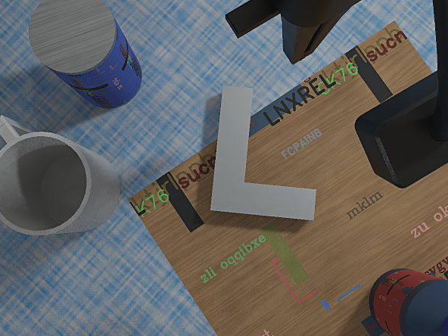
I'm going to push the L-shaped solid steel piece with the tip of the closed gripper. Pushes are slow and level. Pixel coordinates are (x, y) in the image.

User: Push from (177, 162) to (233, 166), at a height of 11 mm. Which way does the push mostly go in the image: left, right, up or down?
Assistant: right

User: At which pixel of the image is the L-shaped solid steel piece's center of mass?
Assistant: (248, 168)

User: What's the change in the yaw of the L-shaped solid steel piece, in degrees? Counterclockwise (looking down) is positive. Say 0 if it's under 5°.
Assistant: 0
